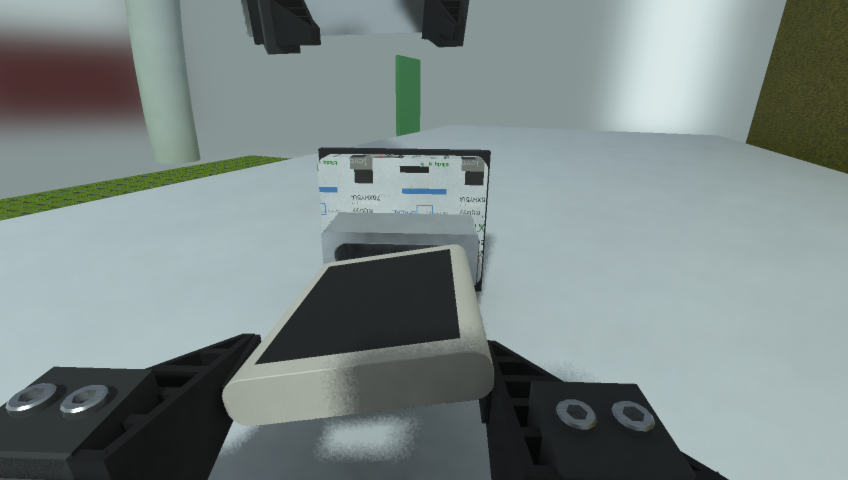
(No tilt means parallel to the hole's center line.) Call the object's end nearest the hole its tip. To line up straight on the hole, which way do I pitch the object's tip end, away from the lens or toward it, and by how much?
Toward the lens, 4°

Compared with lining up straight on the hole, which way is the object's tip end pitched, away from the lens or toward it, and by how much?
Away from the lens, 4°

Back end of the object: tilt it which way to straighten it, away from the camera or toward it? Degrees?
Away from the camera, 4°

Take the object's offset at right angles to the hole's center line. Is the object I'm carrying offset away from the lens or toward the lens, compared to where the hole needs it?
It's offset toward the lens.

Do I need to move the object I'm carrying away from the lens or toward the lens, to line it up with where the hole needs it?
I need to move it away from the lens.

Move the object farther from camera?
Yes

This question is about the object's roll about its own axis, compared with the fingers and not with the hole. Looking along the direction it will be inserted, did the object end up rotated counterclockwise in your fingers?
Yes

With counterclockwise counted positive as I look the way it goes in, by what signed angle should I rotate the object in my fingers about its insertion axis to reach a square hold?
-10°

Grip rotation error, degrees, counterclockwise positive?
+10°

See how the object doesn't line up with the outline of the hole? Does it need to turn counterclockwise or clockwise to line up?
clockwise

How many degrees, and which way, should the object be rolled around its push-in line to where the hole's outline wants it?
10° clockwise.

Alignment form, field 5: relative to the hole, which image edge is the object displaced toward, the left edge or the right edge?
Left edge

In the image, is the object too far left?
Yes

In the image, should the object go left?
No
